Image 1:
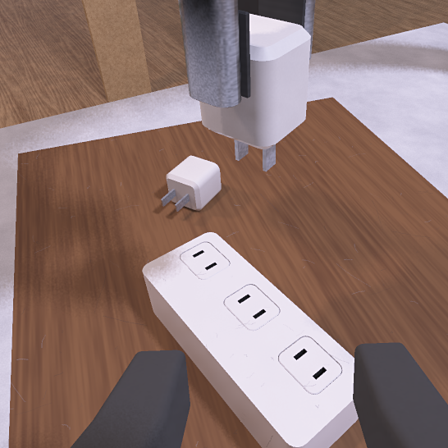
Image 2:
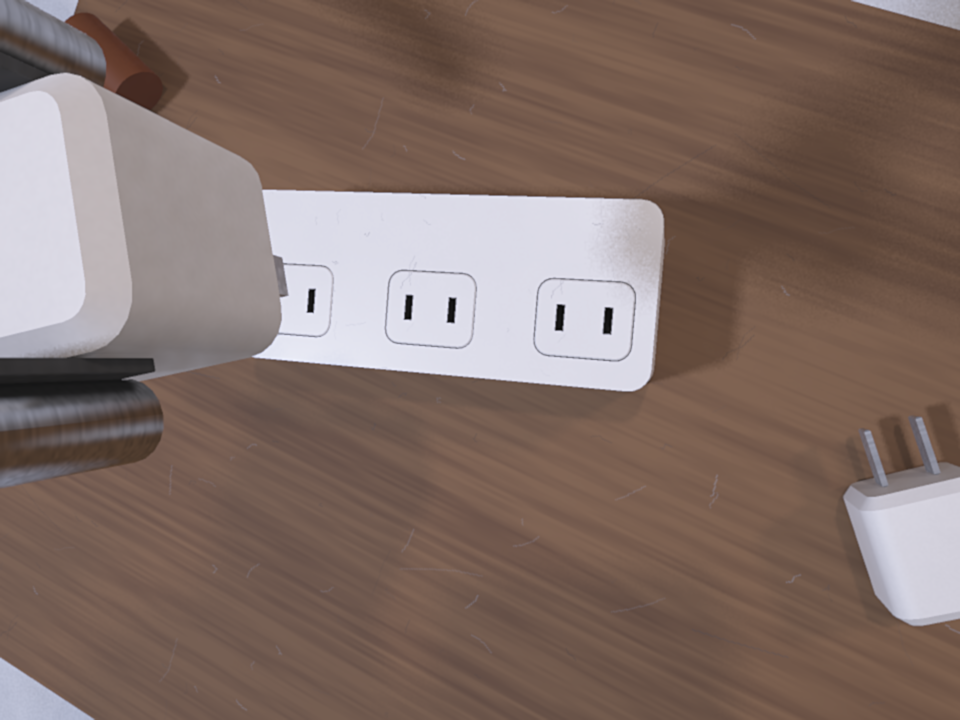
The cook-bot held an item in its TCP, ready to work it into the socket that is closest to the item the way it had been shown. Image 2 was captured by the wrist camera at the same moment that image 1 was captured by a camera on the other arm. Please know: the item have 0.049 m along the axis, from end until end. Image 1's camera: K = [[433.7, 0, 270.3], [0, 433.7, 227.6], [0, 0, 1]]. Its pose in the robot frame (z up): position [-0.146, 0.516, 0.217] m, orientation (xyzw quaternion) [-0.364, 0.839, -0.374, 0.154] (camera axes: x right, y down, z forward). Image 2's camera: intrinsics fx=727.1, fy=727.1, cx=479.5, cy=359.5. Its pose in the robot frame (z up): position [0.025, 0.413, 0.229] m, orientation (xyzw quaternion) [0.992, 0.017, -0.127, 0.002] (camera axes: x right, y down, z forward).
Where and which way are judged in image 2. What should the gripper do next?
Turn the item 16 degrees clockwise, as seen from its tail end. Move the item 2.6 mm up in the image and 1.1 mm toward the camera. Then guide it straight in.
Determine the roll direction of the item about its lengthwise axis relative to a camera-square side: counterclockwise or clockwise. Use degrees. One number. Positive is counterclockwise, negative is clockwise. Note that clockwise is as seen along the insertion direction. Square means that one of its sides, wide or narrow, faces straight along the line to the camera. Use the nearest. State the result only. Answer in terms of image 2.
22
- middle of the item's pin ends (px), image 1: (255, 162)
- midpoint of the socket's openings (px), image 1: (251, 306)
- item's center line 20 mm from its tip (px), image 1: (254, 114)
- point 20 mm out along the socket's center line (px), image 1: (251, 280)
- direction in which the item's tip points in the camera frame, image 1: [0.00, 0.73, 0.68]
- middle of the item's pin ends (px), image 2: (248, 286)
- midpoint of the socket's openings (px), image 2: (429, 308)
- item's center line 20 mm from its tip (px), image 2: (165, 269)
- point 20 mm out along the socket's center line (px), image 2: (404, 303)
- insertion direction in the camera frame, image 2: [0.25, 0.00, 0.97]
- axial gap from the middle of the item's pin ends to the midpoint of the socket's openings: 88.2 mm
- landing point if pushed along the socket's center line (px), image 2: (424, 317)
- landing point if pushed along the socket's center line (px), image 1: (257, 305)
